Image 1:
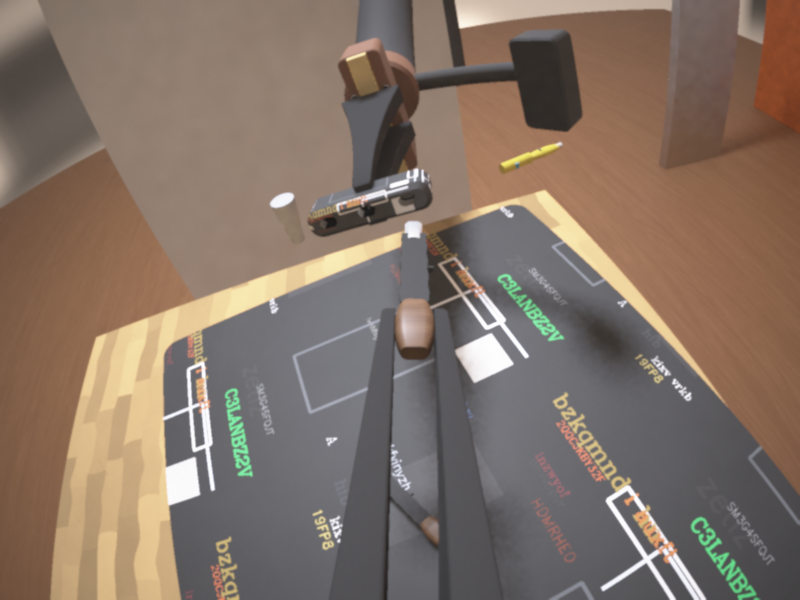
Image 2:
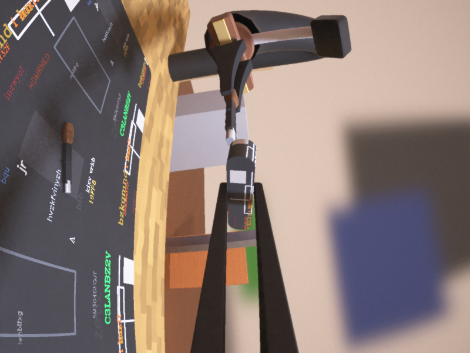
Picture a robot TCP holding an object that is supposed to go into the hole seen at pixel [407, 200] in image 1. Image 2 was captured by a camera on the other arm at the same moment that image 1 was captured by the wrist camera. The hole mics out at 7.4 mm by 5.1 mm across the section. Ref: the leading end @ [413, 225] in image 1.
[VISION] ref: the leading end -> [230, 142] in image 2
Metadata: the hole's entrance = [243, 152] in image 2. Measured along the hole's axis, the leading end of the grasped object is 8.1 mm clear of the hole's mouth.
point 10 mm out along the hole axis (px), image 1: [407, 211]
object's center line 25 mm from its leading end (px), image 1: [414, 265]
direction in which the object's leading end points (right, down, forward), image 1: [0.02, -0.68, 0.73]
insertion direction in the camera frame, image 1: [0.03, -0.60, 0.80]
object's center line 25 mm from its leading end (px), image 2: [230, 119]
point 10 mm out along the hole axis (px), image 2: [245, 141]
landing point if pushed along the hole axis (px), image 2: [228, 151]
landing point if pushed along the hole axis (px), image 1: [413, 216]
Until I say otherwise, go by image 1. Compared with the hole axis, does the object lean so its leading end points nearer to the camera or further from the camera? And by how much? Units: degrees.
6° nearer
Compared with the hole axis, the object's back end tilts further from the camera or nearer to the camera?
further
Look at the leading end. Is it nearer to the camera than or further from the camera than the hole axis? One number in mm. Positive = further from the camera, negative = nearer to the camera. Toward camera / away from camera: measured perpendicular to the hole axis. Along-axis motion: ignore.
+7.3
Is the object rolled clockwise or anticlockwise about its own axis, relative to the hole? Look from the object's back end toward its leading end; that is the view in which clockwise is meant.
clockwise
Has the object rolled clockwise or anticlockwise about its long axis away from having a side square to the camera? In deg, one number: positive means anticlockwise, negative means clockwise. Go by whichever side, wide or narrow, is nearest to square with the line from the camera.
-2
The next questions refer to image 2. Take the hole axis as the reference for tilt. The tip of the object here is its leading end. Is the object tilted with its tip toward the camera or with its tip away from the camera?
It's tilted 2° with its tip toward the camera.
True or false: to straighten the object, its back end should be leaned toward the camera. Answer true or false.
true
